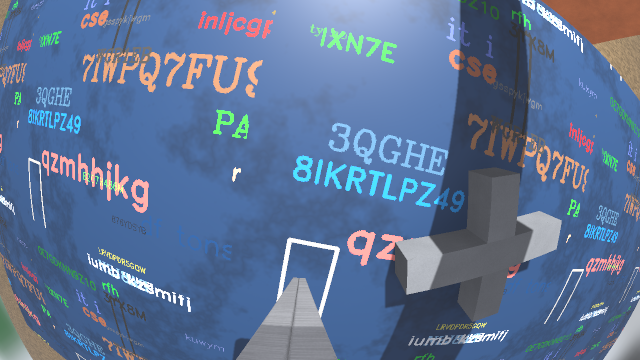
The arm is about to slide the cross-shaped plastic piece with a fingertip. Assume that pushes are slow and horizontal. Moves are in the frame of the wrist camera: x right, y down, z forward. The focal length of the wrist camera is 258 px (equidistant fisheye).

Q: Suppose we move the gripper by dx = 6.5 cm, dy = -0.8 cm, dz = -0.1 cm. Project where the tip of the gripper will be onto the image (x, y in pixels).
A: (427, 267)

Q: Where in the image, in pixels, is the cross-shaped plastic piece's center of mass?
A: (488, 248)

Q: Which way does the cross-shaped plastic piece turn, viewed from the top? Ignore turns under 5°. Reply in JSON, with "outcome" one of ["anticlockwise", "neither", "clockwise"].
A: {"outcome": "neither"}

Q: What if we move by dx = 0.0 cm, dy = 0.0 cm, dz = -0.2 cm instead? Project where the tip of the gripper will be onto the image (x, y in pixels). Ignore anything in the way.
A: (299, 288)

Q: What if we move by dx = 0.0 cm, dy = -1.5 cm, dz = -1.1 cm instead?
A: (297, 266)

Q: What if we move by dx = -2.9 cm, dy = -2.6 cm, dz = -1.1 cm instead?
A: (234, 241)

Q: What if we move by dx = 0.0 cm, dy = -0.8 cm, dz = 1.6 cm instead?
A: (301, 263)
